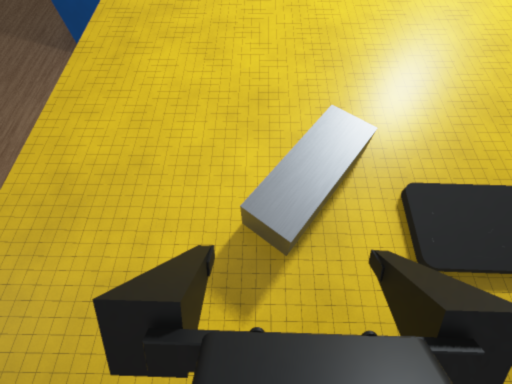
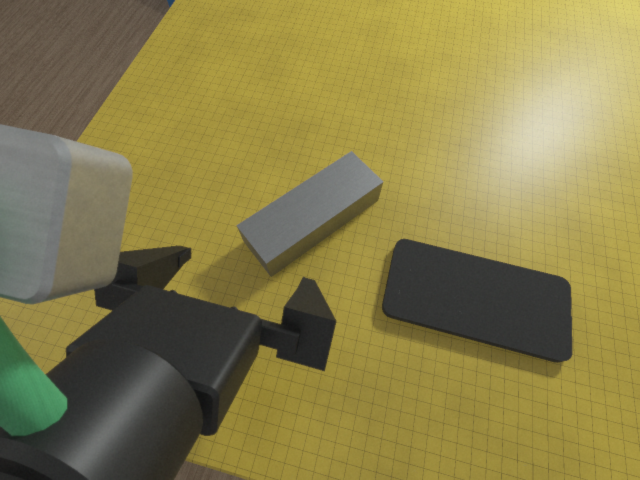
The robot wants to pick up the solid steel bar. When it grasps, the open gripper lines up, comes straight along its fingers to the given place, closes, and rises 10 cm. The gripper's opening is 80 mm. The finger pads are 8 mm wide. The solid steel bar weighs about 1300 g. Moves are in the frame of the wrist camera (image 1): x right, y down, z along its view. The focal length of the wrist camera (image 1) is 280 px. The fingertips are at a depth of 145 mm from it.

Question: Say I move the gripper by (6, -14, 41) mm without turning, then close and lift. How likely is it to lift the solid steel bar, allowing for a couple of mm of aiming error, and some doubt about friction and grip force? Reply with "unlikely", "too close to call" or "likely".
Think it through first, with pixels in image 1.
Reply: Open fingertips: (232, 217) and (352, 220)
Their height above the table: 36 mm
Way in: clear.
Between the pads: nothing. They close 2 mm to the side of it.
Answer: unlikely
